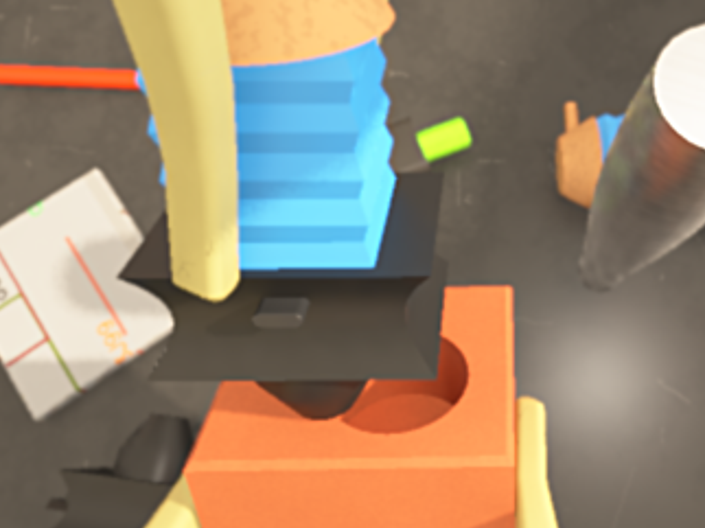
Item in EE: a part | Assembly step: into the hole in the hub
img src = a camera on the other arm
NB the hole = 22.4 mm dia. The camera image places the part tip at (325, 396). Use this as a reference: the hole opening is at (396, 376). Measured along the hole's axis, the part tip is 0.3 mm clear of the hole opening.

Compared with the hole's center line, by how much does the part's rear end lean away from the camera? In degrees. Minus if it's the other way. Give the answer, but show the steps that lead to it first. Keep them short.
If it were straight, the part would be seen about 45° from end-on
It's seen about 47° from end-on
Its rear end leans 47 - 45 = 2° away from the camera, so its leading end points toward the camera
Answer: 2
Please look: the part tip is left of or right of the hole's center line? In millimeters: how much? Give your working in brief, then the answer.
Leading end at (325, 396), hole at (396, 376)
Gap along the axis ≈ 0.3 mm
Pushed straight in, it lands at (326, 398)
Its miss has a component of 73.3 px left
Scale that way ≈ 6.76 px/mm
Offset = 73.3 / 6.76 = 10.8 mm
Answer: 10.8 mm left
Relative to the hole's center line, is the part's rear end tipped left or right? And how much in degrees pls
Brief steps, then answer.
Leading end at (325, 396)
50 mm back along its center line: (278, 84)
If it were straight, that would be at (270, 89)
The difference has a component of 8.2 px right
At about 8.86 px/mm, that's 8.2 / 8.86 = 0.9 mm
Its rear end leans asin(0.9 / 50) = 1° that way, so its leading end points left
Answer: 1 degree right
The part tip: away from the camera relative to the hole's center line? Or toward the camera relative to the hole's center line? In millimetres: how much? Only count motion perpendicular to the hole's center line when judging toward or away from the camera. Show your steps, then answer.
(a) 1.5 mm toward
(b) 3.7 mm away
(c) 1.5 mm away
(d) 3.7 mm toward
Leading end at (325, 396), hole at (396, 376)
Gap along the axis ≈ 0.3 mm
Pushed straight in, it lands at (326, 398)
Its miss has a component of 7.2 px toward the camera
Scale that way ≈ 4.76 px/mm
Offset = 7.2 / 4.76 = 1.5 mm
Answer: a
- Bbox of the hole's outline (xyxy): [323, 328, 468, 433]
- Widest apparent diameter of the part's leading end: 66 px
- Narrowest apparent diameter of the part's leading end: 44 px
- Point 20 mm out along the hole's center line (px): (385, 273)
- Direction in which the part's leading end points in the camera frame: [0.00, 0.87, 0.48]
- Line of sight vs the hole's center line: 46 degrees
